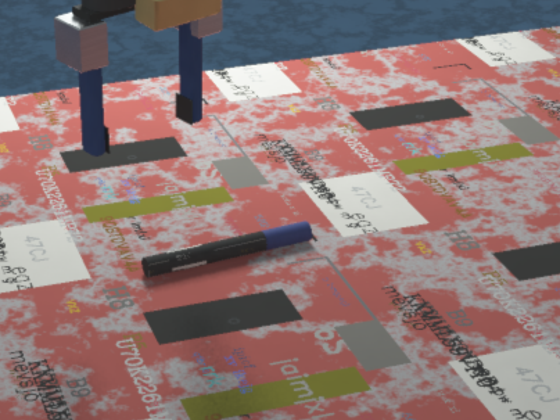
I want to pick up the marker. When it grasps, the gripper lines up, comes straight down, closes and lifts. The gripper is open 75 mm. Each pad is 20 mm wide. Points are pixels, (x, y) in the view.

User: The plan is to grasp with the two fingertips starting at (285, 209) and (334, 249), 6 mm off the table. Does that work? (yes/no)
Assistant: yes
